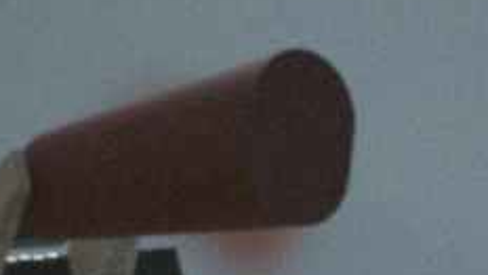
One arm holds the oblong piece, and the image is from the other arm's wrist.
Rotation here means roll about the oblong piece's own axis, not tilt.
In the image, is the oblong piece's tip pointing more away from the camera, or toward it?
toward
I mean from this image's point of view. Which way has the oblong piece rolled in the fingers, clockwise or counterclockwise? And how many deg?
clockwise, 13.4 deg
